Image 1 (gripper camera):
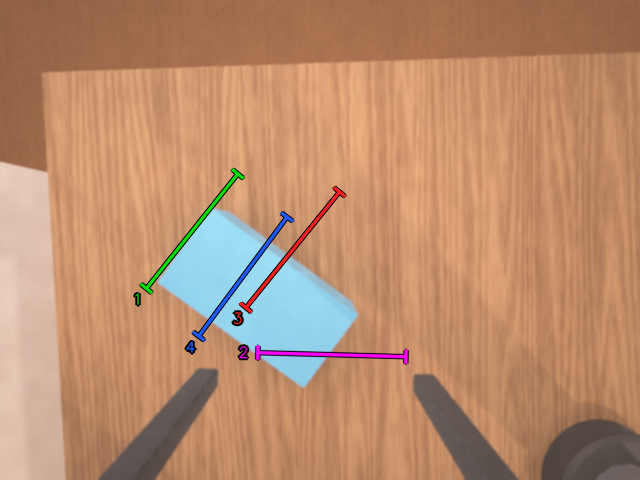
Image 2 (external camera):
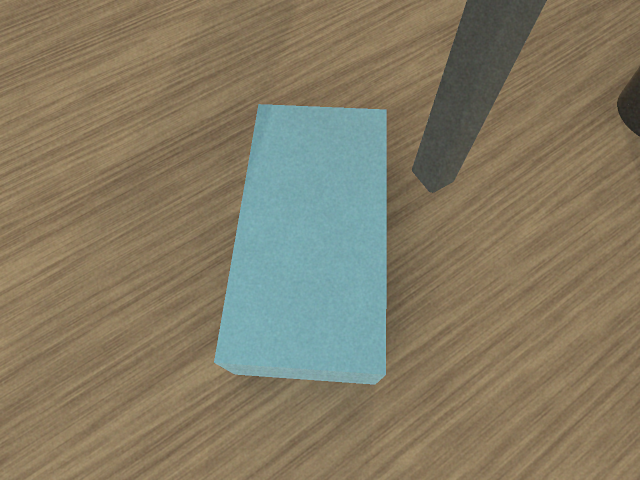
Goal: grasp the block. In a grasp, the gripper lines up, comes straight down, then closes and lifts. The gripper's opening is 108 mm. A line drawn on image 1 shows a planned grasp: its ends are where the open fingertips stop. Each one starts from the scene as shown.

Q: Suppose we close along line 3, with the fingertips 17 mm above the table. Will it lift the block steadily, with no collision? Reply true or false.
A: false

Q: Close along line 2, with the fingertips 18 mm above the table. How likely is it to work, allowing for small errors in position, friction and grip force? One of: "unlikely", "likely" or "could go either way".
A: unlikely

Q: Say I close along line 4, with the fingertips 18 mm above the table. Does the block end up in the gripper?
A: Yes.
